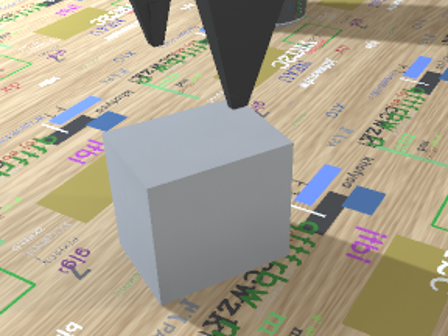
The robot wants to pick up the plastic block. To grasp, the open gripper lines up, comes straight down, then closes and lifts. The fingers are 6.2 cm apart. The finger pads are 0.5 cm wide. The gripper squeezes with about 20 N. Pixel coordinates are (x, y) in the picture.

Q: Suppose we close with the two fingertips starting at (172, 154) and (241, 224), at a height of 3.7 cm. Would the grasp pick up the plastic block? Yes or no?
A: Yes
